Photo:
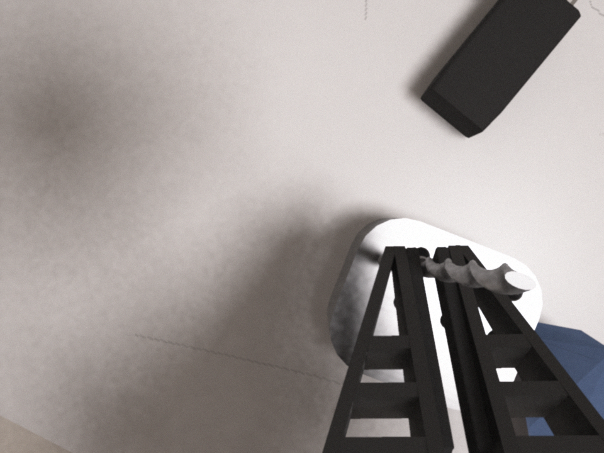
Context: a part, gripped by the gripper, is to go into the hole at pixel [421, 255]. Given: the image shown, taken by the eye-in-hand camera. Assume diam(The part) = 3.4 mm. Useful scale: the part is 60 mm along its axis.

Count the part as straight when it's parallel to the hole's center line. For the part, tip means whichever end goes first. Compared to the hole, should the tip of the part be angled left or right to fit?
Right.

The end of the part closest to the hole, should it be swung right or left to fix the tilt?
It should be swung right.

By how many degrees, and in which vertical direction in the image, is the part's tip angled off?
4° down

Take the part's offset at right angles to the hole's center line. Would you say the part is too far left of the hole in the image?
Yes

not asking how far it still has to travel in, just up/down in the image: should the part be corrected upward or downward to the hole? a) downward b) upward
b
